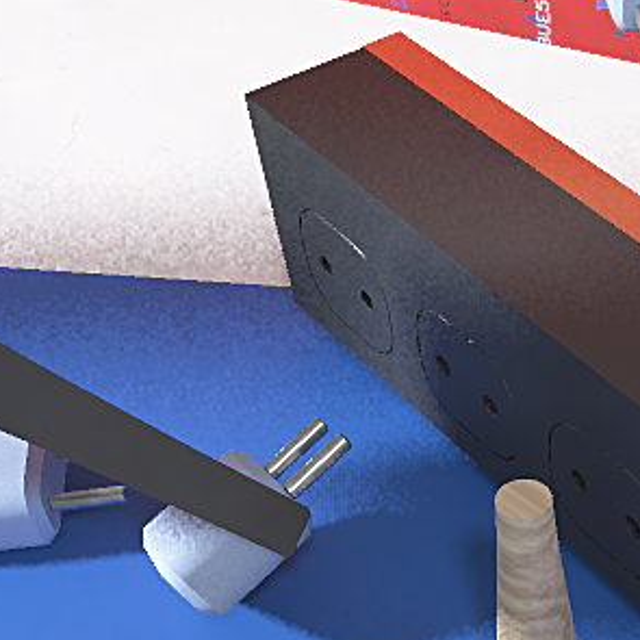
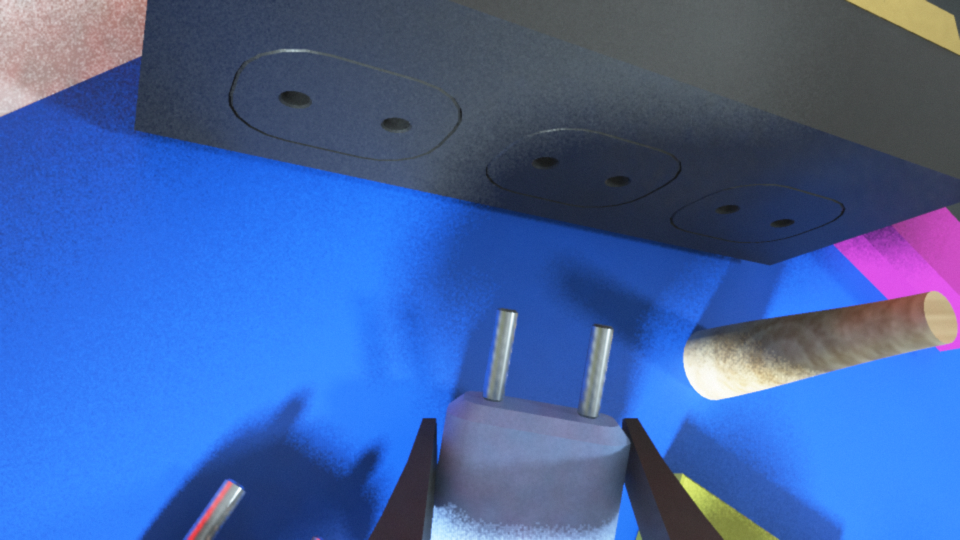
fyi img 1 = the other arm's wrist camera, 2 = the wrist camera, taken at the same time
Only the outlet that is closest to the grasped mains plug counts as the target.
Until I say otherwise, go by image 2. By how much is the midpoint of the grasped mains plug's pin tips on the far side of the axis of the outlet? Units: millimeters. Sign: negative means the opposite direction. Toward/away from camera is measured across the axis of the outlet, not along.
-4.1
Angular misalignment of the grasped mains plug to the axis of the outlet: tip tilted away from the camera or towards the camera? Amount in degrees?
towards, 17 deg
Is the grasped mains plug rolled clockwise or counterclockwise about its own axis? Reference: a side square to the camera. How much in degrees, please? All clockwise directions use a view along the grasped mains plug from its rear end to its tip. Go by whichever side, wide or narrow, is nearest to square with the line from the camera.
clockwise, 5 deg
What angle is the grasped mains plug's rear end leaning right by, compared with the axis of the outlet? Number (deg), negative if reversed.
-11
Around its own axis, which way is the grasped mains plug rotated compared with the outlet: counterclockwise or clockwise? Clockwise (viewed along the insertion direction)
counterclockwise
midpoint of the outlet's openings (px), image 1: (466, 385)
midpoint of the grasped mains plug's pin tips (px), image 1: (335, 430)
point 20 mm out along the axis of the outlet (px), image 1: (398, 422)
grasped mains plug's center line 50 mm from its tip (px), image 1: (177, 576)
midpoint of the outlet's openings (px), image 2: (582, 172)
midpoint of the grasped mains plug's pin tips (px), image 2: (555, 316)
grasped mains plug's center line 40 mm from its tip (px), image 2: (521, 516)
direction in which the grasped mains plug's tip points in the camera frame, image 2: [0.17, -0.99, -0.01]
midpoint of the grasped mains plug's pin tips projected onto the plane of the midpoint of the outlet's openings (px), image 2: (551, 166)
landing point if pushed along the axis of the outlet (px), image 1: (448, 371)
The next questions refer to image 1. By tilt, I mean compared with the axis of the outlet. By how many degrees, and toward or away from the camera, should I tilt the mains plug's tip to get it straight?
14 degrees, away from the camera.
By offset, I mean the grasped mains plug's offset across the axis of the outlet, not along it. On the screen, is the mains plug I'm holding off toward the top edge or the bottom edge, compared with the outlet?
top
